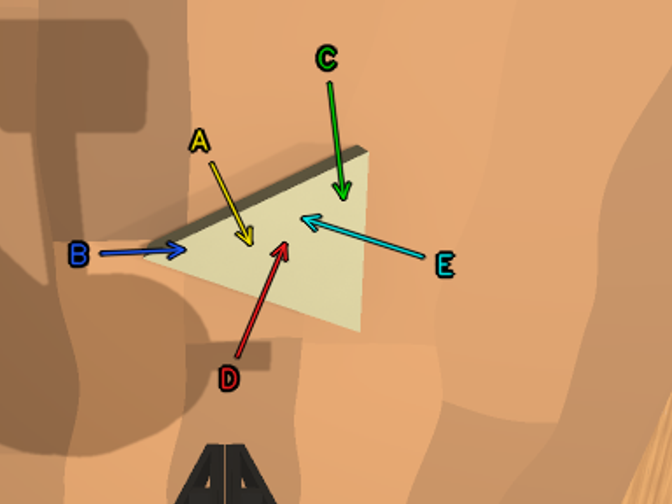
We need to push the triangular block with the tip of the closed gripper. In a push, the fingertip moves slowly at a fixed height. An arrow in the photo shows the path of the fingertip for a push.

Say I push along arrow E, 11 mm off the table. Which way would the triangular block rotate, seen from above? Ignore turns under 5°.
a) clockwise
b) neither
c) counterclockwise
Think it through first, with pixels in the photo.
The push goes from (422, 256) to (304, 218).
In the photo, it goes mostly left.
The center of mass is at (286, 243).
The push's line passes above the center of mass.
Pushing left, above the center of mass, turns it counterclockwise.
Answer: c
